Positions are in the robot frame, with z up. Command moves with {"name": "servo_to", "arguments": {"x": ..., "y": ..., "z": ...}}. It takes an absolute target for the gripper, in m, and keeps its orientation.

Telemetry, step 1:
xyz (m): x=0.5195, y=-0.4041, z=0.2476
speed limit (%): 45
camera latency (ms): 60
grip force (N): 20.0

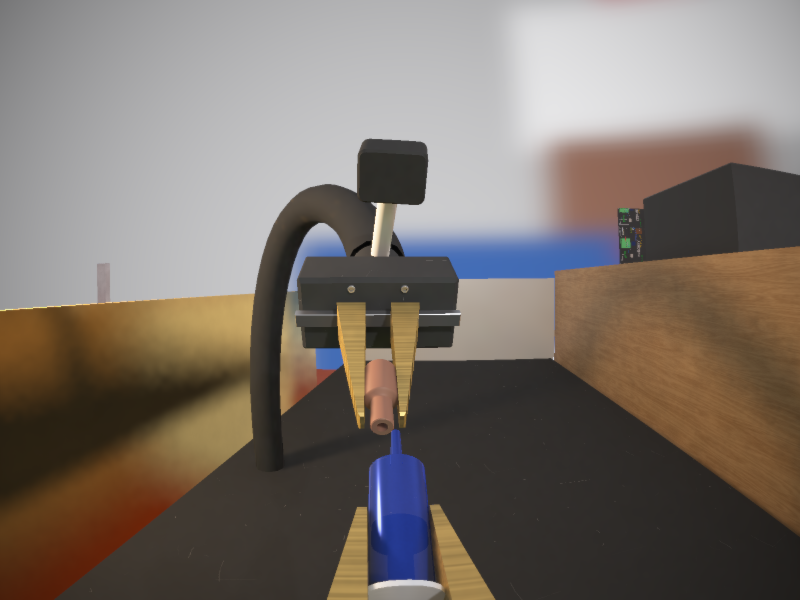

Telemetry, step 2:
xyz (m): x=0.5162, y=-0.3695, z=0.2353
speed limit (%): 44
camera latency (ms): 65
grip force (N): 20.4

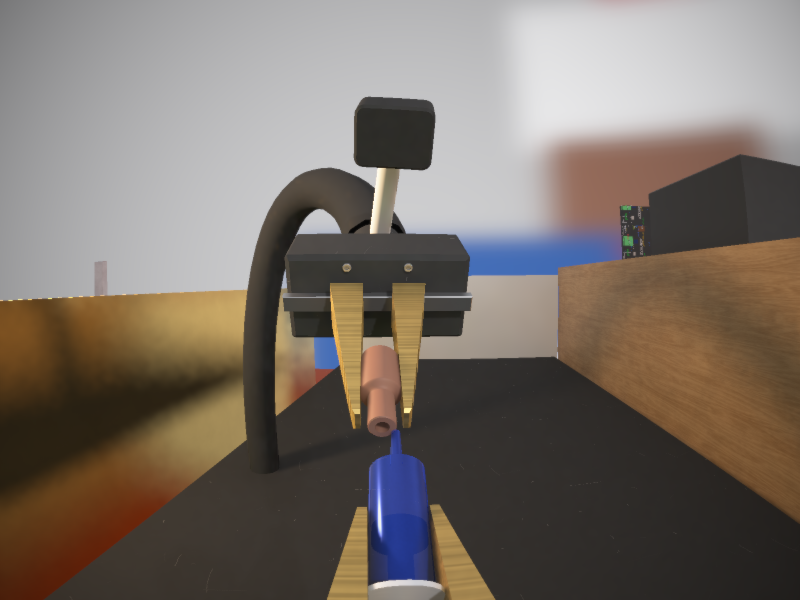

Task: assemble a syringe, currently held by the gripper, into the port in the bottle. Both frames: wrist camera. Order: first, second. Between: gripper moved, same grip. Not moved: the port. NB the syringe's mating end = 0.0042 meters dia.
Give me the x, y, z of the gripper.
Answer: x=0.5162, y=-0.3695, z=0.2353
